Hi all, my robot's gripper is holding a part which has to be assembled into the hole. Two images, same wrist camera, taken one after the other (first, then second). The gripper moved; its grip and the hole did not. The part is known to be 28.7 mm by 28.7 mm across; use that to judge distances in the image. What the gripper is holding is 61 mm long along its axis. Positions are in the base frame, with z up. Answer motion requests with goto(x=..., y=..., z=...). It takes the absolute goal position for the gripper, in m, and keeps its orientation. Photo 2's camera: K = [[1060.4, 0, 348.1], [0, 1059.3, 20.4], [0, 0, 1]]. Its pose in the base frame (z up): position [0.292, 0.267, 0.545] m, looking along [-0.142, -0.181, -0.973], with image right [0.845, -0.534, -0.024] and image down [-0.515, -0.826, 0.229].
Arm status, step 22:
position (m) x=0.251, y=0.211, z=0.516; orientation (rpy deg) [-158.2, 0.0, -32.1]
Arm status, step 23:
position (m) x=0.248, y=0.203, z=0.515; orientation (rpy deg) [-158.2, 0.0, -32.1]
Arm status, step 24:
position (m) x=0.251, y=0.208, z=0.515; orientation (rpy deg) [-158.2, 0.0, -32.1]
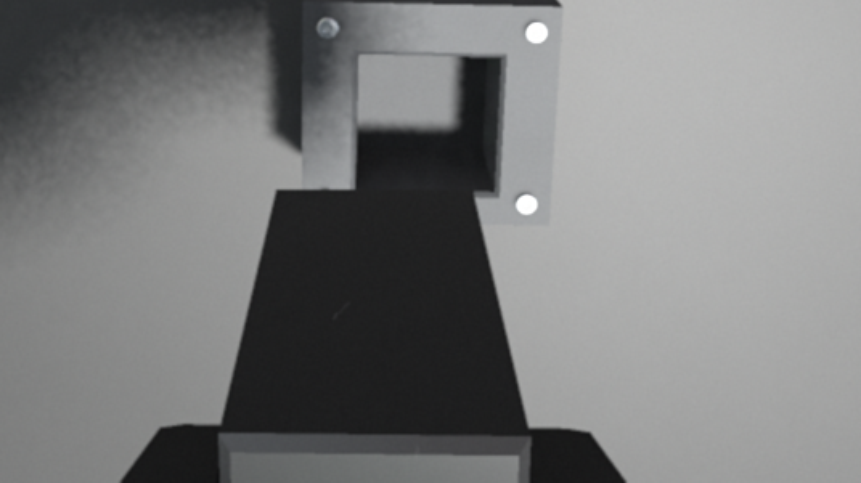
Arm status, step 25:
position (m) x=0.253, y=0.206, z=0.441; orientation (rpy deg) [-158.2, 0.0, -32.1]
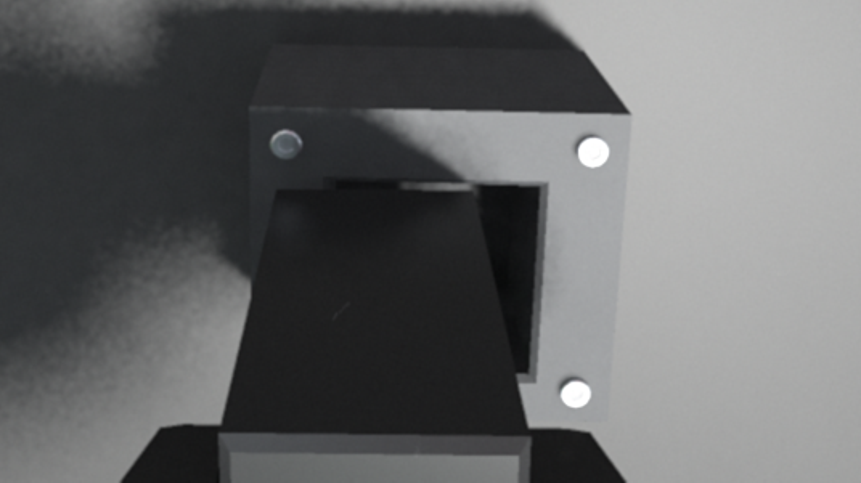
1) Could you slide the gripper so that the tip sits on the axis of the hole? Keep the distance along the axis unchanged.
goto(x=0.259, y=0.200, z=0.441)
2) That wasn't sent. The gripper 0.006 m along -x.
goto(x=0.247, y=0.206, z=0.441)
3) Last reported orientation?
[-158.2, 0.0, -32.1]
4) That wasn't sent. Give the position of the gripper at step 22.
x=0.251, y=0.211, z=0.516
